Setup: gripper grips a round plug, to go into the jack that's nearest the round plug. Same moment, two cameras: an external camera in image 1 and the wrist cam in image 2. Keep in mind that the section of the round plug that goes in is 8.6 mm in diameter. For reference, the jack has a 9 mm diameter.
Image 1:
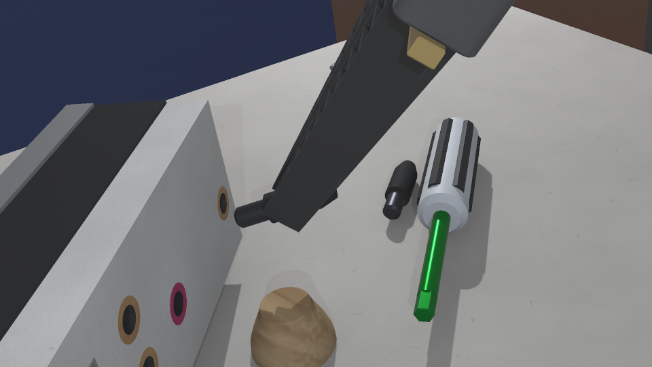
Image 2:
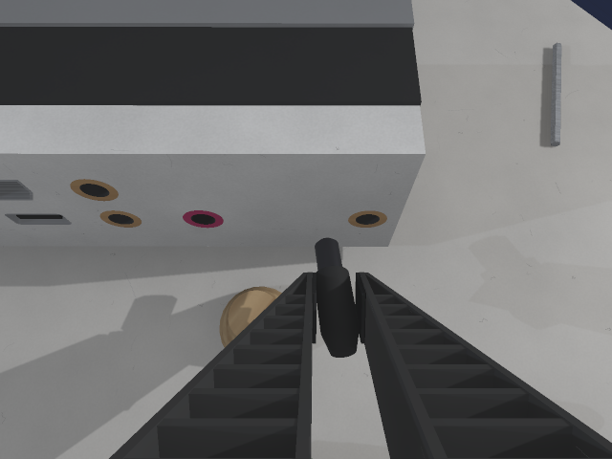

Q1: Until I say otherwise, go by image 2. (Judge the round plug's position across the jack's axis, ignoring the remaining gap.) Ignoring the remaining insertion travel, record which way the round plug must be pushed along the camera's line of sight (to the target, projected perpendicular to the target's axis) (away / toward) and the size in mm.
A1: Away, 4.5 mm

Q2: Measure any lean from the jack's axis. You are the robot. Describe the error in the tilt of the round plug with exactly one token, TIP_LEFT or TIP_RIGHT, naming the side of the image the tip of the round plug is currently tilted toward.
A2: TIP_LEFT

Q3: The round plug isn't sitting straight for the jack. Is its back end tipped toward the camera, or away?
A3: Toward

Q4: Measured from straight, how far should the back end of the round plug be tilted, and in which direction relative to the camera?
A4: 13°, away from the camera

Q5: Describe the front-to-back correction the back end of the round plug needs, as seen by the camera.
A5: Leaning away from the camera

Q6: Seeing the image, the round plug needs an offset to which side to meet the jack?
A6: The right

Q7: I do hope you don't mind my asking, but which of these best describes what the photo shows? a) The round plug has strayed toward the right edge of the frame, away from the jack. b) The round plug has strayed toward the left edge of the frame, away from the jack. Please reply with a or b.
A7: b
